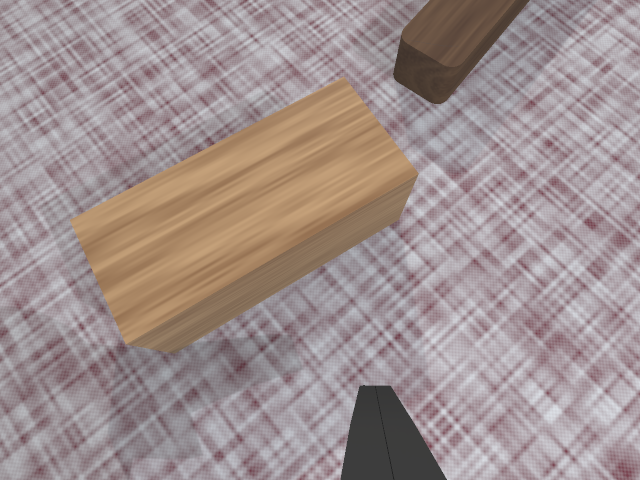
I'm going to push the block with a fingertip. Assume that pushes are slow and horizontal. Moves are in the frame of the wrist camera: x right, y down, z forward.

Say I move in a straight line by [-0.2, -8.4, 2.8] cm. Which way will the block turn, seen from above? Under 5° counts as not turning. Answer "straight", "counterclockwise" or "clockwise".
counterclockwise

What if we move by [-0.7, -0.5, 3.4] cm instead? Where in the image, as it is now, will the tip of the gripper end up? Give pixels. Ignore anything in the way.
[342, 349]

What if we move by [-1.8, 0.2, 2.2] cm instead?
[310, 379]

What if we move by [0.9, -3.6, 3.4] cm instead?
[385, 262]
